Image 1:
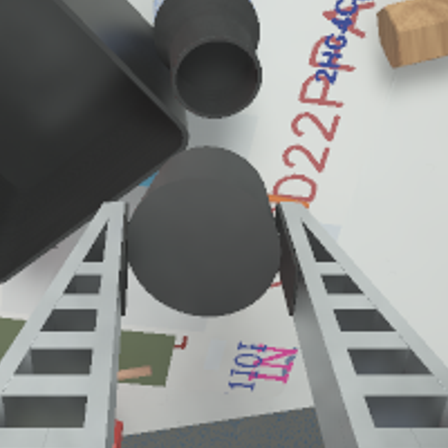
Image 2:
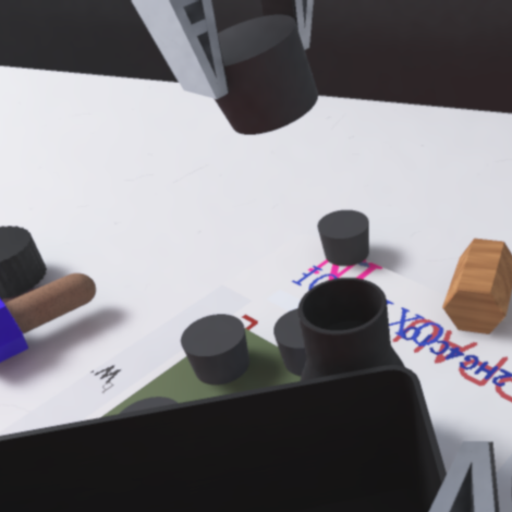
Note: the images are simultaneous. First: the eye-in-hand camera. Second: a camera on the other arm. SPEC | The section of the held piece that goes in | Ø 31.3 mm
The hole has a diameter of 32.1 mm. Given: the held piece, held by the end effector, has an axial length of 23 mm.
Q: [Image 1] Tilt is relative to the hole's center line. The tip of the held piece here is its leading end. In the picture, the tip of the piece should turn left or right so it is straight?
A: left
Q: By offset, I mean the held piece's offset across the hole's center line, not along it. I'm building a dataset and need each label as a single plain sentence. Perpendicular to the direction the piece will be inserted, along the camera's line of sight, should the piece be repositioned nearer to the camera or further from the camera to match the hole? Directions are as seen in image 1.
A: It should be repositioned further from the camera.
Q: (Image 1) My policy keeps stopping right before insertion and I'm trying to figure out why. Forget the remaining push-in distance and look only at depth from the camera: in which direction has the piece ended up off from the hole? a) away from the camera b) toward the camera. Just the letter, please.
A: b
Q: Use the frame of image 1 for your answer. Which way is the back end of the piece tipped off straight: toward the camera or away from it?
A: The back end is tipped toward the camera.
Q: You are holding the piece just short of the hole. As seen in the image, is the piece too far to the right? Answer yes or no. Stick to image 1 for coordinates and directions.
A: No
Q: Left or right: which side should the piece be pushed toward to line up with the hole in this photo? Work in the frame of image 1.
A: right
